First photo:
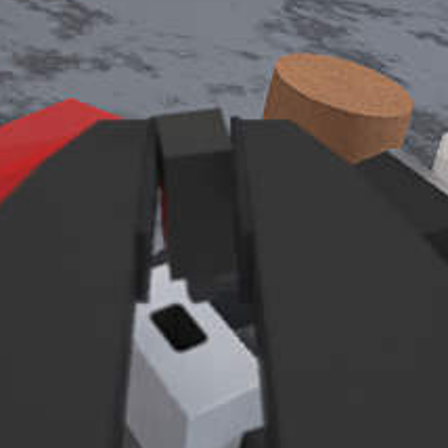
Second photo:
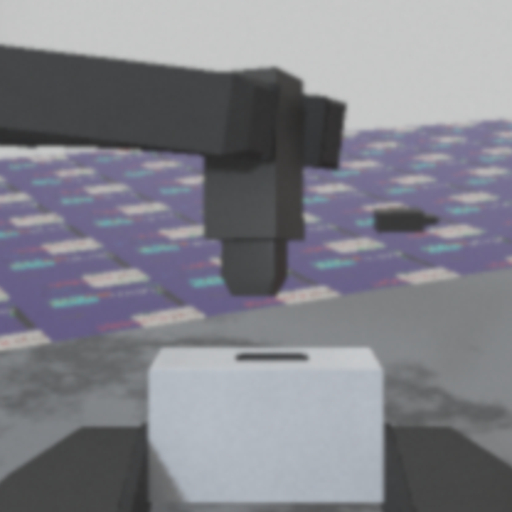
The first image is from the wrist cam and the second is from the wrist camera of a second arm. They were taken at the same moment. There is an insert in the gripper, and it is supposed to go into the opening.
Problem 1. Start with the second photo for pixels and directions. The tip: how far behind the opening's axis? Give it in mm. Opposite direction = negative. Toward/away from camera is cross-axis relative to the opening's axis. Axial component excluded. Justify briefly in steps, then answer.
The second photo: tip at (254, 296), opening at (272, 357)
The first photo: tip at (199, 289), opening at (178, 327)
Let g be the gap along the axis, d the offset away from the second photo's camera, and s the offset to the right in the second photo
s ≈ -2.2 mm
In the second photo it looks 7.5 mm out along the axis: 0.98 g + 0.17 d = 7.5
In the first photo it looks 2.7 mm across the axis (right is positive): -0.82 d - 0.57 s = 2.7
Solving: g = 8.0 mm, d = -1.8 mm
=> -1.8
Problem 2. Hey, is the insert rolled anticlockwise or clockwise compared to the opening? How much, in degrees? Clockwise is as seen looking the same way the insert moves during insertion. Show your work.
Across its tip, its midline runs from (235, 296) to (273, 296)
Matched to the opening, that would run from (233, 296) to (275, 296)
So it's rolled about 23° clockwise
=> Clockwise, 23 degrees
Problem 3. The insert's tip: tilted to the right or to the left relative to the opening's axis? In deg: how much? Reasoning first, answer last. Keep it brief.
Tip at (254, 296)
20 mm back along its center line: (254, 141)
If it were straight, that would be at (254, 139)
The difference has a component of 0.1 px to the right
At about 7.84 px/mm, that's 0.1 / 7.84 = 0.0 mm
Its back end leans asin(0.0 / 20) = 0° that way
=> 0 degrees
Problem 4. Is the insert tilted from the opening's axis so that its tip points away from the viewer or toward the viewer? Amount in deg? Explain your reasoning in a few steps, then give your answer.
If it were straight, the insert would be seen about 83° from end-on
It's seen about 90° from end-on
Its back end leans 90 - 83 = 7° away from the viewer, so its tip points toward the viewer
=> Toward, 7 degrees
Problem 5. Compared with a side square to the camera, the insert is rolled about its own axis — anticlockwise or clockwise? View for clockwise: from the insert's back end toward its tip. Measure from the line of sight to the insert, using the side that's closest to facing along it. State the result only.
Clockwise
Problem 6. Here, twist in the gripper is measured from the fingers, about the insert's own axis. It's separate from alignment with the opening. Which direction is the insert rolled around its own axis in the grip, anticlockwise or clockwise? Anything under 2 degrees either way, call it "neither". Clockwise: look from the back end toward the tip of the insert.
Anticlockwise
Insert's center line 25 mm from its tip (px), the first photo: (194, 152)
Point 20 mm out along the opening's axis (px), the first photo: (187, 217)
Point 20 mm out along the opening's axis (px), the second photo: (272, 201)
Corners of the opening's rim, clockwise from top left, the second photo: (238, 353), (305, 353), (307, 361), (237, 361)
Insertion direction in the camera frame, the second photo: [0.00, 1.00, 0.00]
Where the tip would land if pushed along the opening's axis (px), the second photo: (254, 359)
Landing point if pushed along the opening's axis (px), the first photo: (195, 332)
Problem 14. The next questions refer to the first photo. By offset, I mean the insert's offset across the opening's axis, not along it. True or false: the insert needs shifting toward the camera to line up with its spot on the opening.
False
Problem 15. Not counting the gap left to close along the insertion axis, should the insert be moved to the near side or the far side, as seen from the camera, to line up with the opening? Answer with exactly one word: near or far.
far
